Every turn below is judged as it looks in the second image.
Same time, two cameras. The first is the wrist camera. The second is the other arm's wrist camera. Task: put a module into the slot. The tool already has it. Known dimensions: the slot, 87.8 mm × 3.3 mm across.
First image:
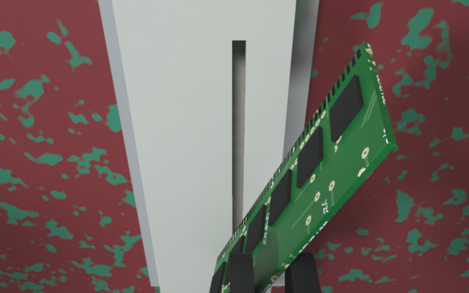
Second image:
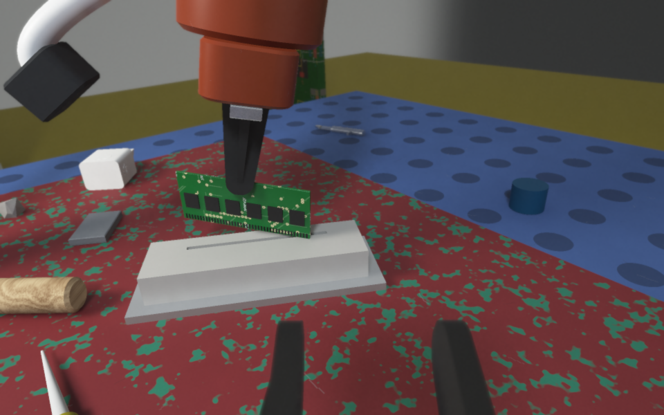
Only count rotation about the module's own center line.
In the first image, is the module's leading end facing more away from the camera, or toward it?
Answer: away
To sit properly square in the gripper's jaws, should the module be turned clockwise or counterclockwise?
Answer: counterclockwise
